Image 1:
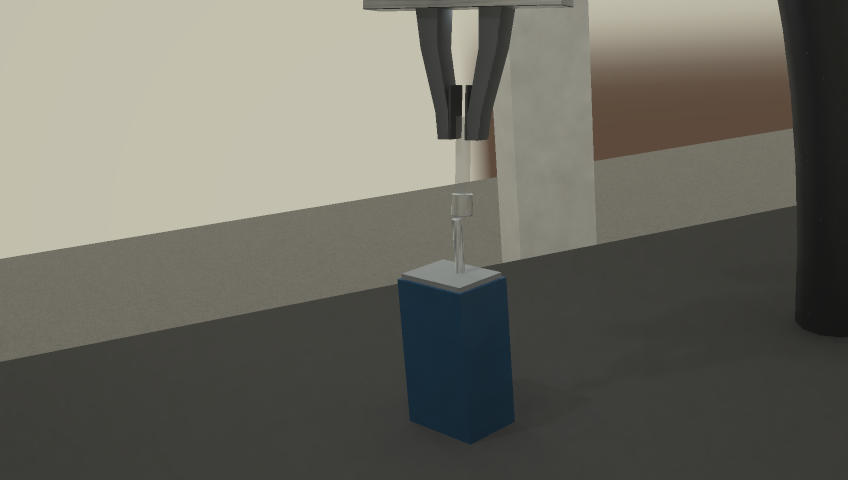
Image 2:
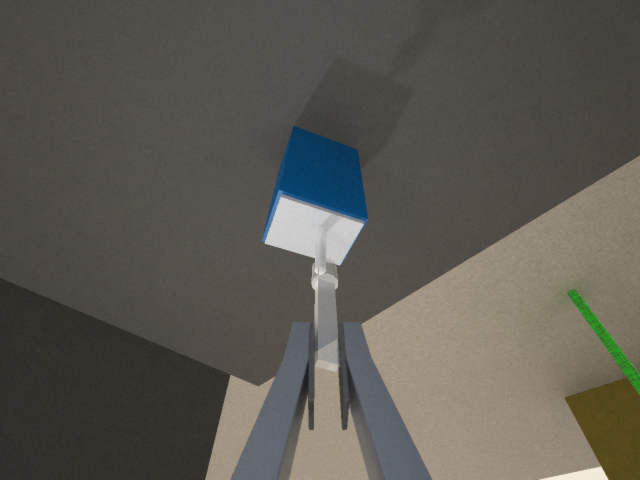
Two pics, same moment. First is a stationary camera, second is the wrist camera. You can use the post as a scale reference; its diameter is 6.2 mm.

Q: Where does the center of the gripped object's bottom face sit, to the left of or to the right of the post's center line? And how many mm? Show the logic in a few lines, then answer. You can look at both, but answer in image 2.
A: Leading end at (324, 267), post at (320, 270)
Gap along the axis ≈ 1.5 mm
Pushed straight on, it lands at (324, 265)
Its miss has a component of 4.0 px to the right
Scale that way ≈ 1.87 px/mm
Offset = 4.0 / 1.87 = 2.1 mm
Answer: right, 2.1 mm

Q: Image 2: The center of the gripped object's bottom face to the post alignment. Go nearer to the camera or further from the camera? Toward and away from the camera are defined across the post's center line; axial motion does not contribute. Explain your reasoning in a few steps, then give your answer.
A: Image 2: leading end at (324, 267), post at (320, 270)
Image 1: leading end at (461, 215), post at (456, 219)
Let g be the gap along the axis, d the offset away from image 2's camera, and s the offset to the right in image 2
s ≈ 2.1 mm
In image 2 it looks -1.5 mm out along the axis: 0.7 g + 0.71 d - 0.01 s = -1.5
In image 1 it looks 2.0 mm out along the axis: 0.97 g - 0.22 d - 0.11 s = 2.0
Solving: g = 1.5 mm, d = -3.6 mm
Answer: further

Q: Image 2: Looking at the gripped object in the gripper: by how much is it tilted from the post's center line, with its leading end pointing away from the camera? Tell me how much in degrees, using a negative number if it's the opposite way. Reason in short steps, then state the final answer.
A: Leading end at (324, 267)
50 mm back along its center line: (326, 341)
If it were straight, that would be at (322, 352)
The difference has a component of 9.8 px nearer to the camera
At about 1.39 px/mm, that's 9.8 / 1.39 = 7.1 mm
Its tail end leans asin(7.1 / 50) = 8° that way, so its leading end points further from the camera
Answer: 8

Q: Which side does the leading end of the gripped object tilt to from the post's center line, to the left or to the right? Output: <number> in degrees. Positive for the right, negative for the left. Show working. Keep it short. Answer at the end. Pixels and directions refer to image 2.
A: Leading end at (324, 267)
50 mm back along its center line: (326, 341)
If it were straight, that would be at (322, 352)
The difference has a component of 3.2 px to the right
At about 2.46 px/mm, that's 3.2 / 2.46 = 1.3 mm
Its tail end leans asin(1.3 / 50) = 1° that way, so its leading end points to the left
Answer: -1

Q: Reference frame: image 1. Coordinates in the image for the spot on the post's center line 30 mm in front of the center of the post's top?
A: (453, 172)

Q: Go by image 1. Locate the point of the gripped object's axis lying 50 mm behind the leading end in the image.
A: (463, 135)

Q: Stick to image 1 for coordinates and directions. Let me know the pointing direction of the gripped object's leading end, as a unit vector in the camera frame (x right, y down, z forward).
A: [-0.01, 0.99, 0.15]

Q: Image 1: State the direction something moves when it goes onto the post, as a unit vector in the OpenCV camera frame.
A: [0.08, 0.96, 0.26]

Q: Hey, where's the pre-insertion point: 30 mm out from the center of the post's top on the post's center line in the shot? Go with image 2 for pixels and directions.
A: (318, 315)

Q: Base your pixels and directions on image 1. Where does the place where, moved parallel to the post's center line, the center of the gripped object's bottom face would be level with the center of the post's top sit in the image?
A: (462, 217)

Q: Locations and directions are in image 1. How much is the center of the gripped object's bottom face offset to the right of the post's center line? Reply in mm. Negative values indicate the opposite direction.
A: 3.5
